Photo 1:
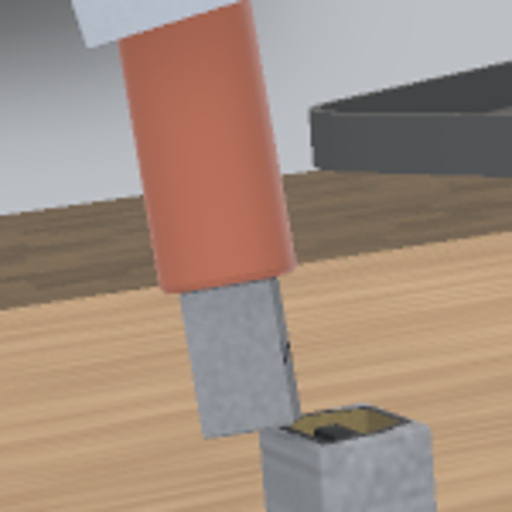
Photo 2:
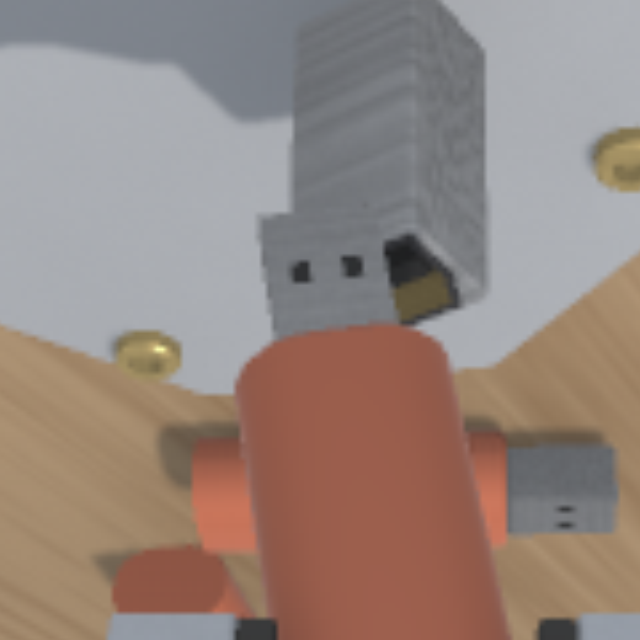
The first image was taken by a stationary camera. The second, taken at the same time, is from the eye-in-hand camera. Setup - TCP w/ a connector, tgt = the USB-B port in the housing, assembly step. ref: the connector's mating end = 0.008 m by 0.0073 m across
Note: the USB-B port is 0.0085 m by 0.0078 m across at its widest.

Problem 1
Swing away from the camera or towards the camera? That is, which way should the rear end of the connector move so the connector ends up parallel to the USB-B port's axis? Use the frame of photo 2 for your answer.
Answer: Away
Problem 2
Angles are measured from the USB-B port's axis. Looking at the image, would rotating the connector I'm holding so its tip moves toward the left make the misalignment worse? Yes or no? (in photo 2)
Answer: Yes
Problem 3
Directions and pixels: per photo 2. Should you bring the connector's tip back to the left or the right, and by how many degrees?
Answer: The right, 9°
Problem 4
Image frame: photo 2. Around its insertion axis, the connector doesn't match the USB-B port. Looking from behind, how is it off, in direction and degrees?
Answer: Clockwise by 34°
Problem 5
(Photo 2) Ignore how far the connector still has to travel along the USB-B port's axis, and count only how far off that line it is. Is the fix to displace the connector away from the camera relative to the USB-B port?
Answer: Yes
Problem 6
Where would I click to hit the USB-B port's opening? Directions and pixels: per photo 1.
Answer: (342, 423)
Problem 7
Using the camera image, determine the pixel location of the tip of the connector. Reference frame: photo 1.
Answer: (254, 428)
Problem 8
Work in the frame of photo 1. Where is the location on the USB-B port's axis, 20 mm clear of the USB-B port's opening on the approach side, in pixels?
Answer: (323, 186)
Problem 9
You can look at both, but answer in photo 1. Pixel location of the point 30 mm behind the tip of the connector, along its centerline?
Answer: (192, 67)
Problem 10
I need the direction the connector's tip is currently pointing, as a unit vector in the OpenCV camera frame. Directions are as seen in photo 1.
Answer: [0.17, 0.98, -0.05]
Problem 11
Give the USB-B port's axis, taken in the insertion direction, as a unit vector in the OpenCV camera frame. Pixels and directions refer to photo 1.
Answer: [0.09, 0.99, 0.13]
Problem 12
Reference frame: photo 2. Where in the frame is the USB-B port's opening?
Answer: (388, 289)
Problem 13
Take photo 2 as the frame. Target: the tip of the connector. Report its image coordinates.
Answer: (317, 244)
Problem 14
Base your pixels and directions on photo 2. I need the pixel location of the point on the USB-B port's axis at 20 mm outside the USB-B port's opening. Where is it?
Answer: (386, 529)
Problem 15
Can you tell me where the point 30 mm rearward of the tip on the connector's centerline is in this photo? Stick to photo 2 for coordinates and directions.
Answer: (384, 602)
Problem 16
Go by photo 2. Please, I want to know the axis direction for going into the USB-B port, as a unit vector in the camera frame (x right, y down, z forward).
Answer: [-0.01, -0.91, 0.41]
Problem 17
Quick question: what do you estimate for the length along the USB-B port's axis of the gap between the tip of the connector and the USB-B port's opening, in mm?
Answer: 1 mm
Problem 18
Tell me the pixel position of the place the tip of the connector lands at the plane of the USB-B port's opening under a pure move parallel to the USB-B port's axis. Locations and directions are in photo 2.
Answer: (318, 231)
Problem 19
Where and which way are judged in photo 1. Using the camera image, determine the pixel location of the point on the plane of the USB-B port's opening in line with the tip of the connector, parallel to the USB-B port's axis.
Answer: (255, 442)
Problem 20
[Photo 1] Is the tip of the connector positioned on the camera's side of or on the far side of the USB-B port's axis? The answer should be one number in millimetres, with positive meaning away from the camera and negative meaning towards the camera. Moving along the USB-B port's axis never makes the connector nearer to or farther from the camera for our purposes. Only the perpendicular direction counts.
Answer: -4
